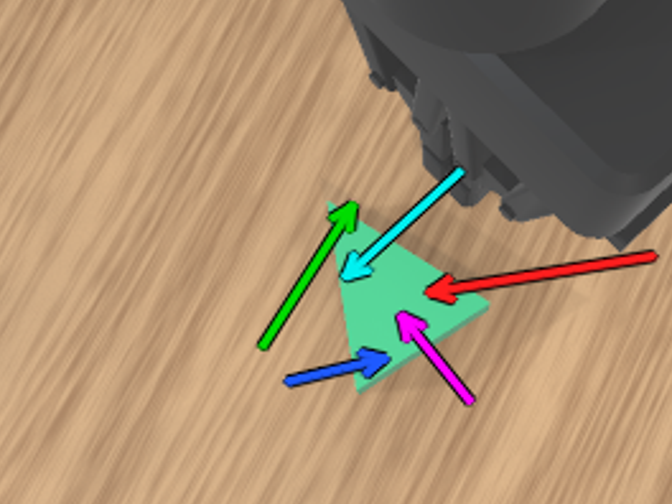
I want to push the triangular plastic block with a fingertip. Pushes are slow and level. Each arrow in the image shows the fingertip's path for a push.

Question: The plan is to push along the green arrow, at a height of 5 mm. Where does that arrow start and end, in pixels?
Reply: From (262, 345) to (352, 206)

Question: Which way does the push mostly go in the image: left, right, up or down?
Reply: up

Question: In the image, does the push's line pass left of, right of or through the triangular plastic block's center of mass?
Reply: Left of it

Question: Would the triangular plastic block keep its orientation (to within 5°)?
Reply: No.
